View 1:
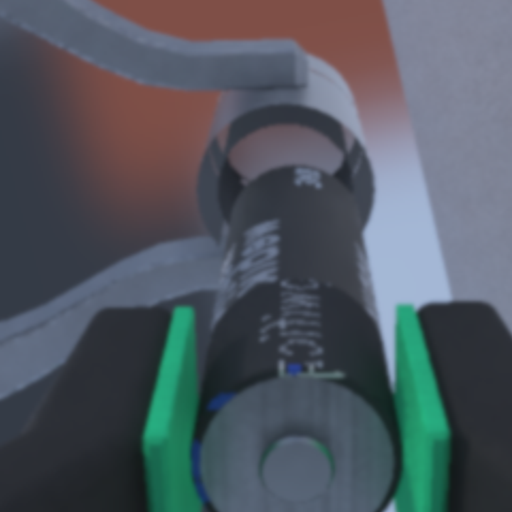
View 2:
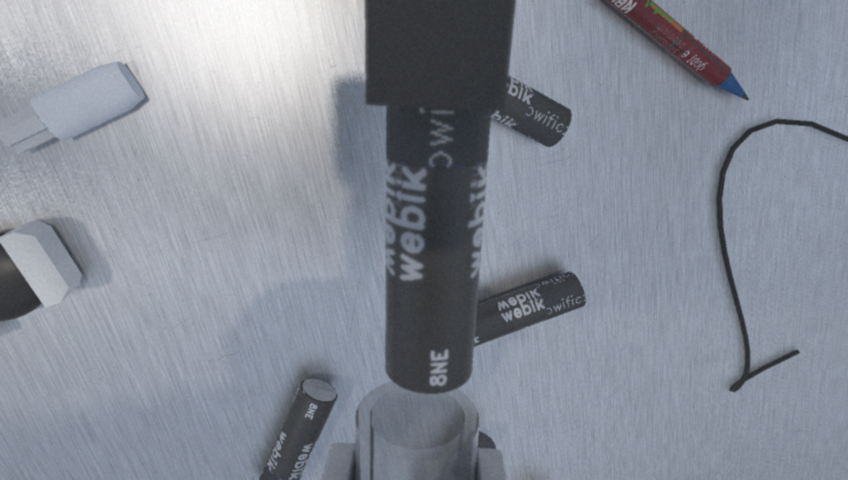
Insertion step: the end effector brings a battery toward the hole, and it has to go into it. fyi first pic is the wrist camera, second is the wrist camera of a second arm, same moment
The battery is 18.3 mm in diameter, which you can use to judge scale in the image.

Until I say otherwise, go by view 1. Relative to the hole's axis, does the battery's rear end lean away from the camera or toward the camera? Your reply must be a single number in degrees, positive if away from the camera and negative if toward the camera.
0

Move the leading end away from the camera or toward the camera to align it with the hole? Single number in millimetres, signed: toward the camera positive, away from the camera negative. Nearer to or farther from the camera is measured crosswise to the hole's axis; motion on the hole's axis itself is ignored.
2

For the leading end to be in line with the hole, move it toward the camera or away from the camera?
Toward
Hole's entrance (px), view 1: [285, 191]
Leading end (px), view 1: [295, 227]
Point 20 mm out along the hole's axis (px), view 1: [285, 235]
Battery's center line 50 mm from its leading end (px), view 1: [296, 386]
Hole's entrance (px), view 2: [417, 414]
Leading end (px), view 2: [428, 367]
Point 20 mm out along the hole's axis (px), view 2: [420, 333]
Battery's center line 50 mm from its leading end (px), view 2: [437, 126]
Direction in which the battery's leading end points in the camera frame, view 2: [-0.03, 0.94, 0.35]
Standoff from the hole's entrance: 11 mm
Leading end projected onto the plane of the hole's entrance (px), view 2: [426, 411]
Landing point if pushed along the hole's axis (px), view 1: [294, 204]
